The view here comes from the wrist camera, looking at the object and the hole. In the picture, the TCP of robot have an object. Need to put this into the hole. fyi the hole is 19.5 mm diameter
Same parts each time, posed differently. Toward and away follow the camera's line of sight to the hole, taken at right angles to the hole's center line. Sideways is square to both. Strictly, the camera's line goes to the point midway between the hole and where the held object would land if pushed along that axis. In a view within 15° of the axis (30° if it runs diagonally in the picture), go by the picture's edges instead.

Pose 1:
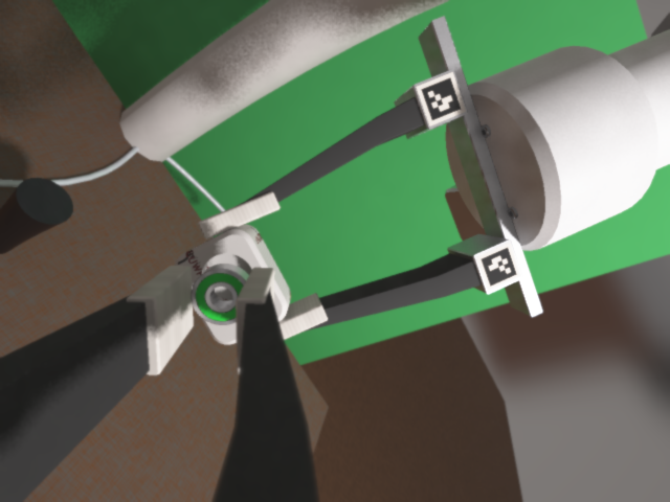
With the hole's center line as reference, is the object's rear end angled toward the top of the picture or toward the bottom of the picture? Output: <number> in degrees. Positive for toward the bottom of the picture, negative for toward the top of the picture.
1.7
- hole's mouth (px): (227, 279)
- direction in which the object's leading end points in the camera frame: [-0.05, -0.21, 0.98]

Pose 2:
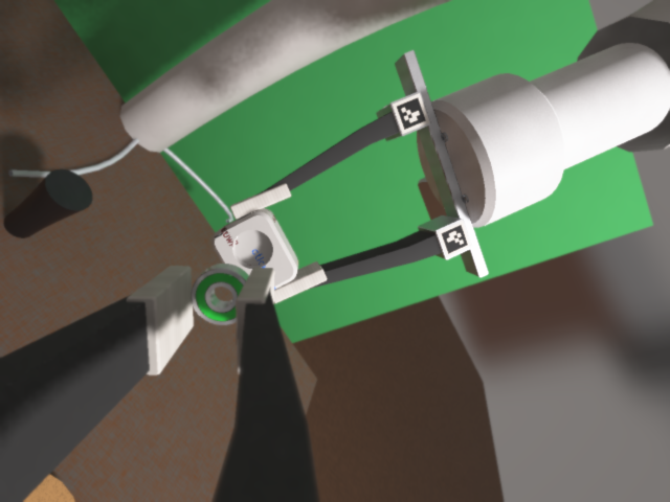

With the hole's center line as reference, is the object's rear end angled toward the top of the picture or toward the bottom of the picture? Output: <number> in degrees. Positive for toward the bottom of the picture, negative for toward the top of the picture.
-0.1
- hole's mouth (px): (252, 249)
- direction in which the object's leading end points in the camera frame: [-0.05, -0.21, 0.98]

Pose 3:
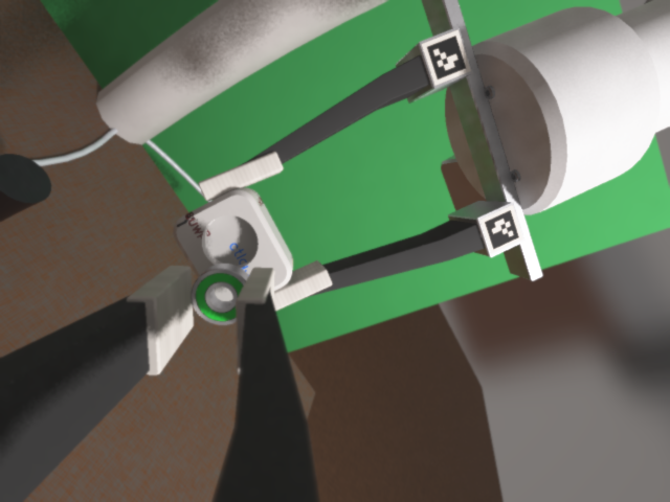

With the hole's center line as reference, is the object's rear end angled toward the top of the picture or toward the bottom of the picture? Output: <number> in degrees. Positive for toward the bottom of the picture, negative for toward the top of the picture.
0.6
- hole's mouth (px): (230, 243)
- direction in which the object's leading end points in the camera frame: [-0.05, -0.21, 0.98]

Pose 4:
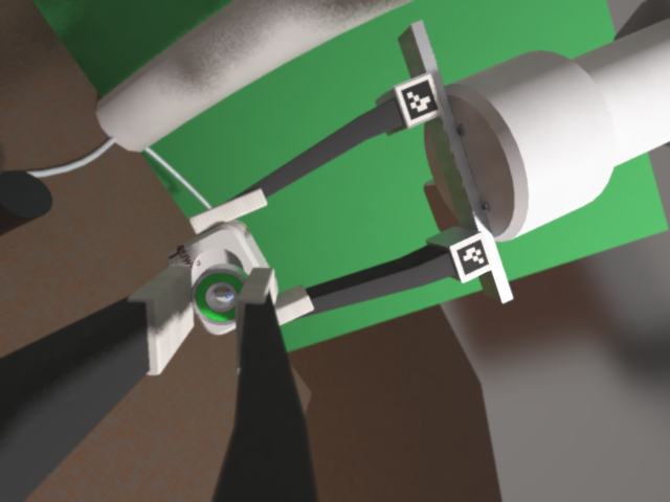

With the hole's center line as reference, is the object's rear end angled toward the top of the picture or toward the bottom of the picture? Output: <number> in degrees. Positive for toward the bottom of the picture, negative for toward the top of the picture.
-0.7
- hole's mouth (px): (218, 273)
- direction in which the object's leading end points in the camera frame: [-0.10, -0.19, 0.98]

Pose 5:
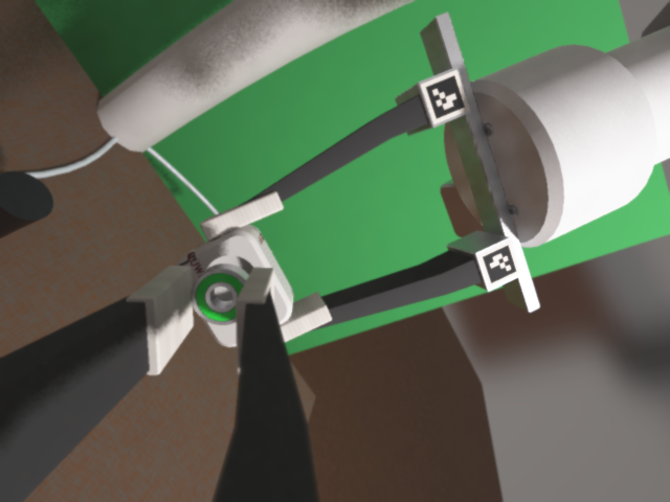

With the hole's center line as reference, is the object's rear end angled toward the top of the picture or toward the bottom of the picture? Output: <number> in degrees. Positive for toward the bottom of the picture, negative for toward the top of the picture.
0.0
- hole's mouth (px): (231, 282)
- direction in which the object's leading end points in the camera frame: [-0.05, -0.21, 0.98]

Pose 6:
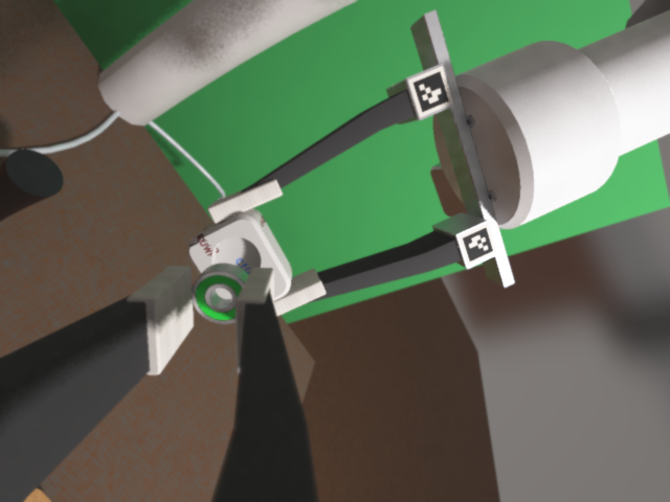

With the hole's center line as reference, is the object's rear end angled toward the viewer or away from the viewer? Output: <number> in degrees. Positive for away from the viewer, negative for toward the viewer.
5.2
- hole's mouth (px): (236, 260)
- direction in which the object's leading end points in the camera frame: [0.02, -0.34, 0.94]

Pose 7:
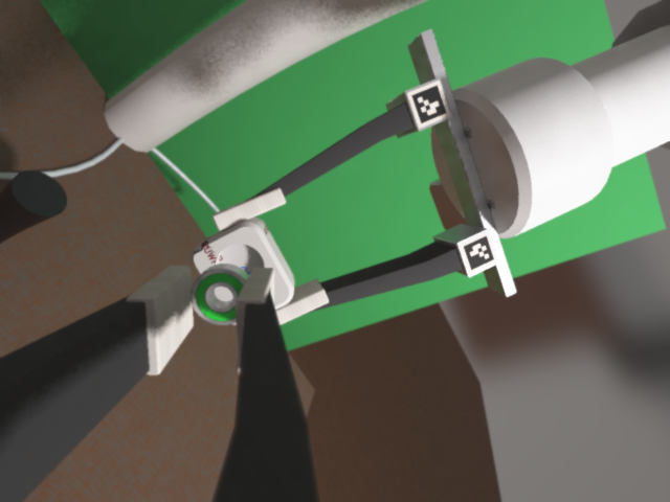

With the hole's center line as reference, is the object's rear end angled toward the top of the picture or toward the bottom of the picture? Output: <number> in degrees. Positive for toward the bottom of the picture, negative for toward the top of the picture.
0.0
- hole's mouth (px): (240, 267)
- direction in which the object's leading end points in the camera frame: [-0.06, -0.21, 0.98]

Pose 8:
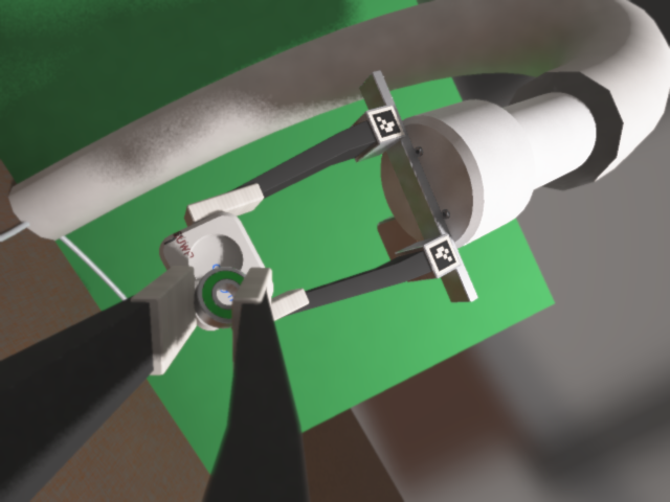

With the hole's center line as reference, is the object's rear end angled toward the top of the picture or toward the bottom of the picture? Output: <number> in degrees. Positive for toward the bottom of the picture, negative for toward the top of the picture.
-20.1
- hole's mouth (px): (216, 259)
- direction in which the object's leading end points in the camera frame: [-0.48, 0.43, 0.76]
